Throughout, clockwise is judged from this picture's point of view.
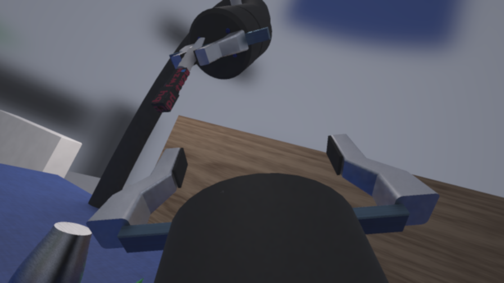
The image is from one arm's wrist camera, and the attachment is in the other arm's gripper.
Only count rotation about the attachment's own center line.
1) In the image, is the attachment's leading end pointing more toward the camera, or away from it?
toward
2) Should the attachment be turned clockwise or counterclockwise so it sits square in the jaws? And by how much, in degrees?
counterclockwise, 2 degrees
